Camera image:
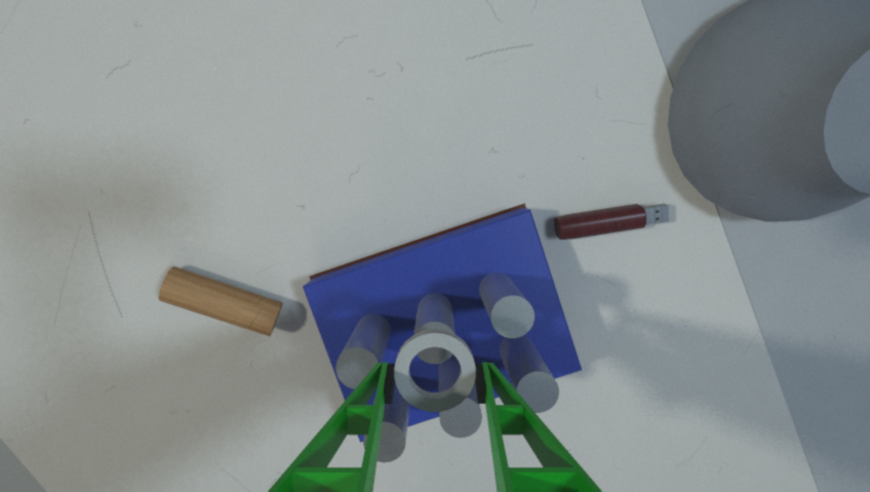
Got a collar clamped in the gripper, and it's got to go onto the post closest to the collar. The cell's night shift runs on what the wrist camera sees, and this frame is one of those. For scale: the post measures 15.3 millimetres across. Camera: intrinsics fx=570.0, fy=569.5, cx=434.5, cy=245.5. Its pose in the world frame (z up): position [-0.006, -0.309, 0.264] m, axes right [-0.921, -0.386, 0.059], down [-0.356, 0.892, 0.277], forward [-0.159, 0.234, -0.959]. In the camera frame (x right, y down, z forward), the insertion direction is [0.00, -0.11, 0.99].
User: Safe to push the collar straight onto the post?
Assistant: Yes. It's lined up and straight, so guide it straight on.
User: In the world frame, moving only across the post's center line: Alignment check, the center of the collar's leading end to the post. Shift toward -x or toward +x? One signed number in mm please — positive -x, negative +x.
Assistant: 0
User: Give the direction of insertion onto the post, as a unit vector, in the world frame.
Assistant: [-0.12, 0.14, -0.98]
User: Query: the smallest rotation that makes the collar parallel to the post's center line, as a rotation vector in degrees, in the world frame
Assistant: [0, 0, 0]
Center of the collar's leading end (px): [435, 367]
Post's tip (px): [434, 342]
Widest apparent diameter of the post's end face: 43 px
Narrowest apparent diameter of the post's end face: 42 px
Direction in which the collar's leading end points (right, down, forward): [0.00, -0.11, 0.99]
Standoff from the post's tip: 28 mm
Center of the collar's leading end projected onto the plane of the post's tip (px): [435, 342]
